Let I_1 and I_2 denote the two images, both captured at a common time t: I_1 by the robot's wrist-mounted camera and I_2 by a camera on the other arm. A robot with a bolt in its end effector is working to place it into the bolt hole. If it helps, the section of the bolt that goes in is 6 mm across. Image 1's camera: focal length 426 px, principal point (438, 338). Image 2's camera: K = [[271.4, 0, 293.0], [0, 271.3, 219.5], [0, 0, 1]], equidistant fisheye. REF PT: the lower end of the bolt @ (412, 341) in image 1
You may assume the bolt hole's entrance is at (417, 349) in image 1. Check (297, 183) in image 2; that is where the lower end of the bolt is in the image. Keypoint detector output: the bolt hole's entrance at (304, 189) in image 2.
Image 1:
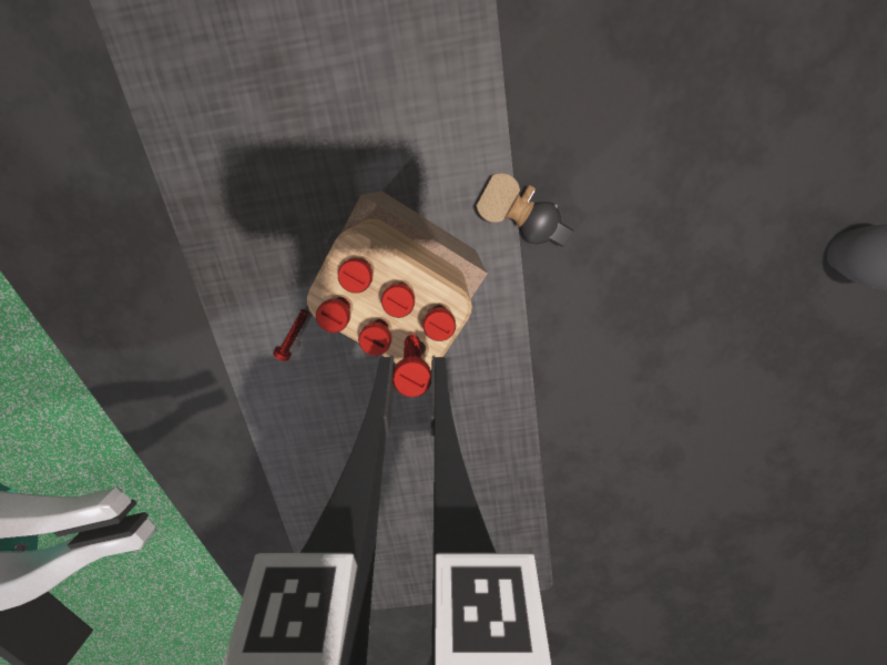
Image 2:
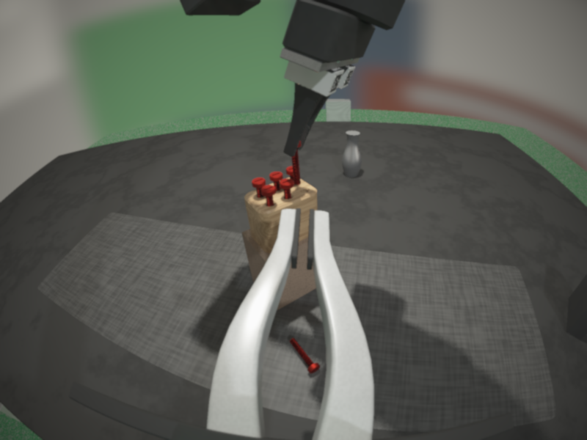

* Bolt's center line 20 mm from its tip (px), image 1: (412, 360)
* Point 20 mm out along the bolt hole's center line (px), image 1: (414, 371)
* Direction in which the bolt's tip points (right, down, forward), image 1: [-0.06, -0.29, 0.96]
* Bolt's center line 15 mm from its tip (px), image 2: (295, 167)
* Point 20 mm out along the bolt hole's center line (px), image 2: (303, 168)
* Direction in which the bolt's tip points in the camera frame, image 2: [0.09, 0.84, 0.53]
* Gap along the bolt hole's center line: 5.6 mm
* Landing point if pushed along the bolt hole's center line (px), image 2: (297, 189)
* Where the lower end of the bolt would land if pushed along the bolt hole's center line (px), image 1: (413, 336)
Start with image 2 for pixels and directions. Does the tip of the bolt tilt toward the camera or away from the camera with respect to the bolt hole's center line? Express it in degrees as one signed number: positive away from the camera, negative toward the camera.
-5
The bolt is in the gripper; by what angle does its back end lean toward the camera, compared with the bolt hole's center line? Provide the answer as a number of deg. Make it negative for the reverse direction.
-5
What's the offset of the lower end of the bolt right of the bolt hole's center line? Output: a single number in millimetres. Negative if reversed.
-5.4
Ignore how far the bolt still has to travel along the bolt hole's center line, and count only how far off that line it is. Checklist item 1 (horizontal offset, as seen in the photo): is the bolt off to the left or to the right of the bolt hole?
Left
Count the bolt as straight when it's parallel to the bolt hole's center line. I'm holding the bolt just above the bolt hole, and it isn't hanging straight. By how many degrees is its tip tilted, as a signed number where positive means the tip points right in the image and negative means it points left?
2°
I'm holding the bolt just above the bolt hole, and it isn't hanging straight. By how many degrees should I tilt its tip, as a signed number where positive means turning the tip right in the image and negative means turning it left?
-2°
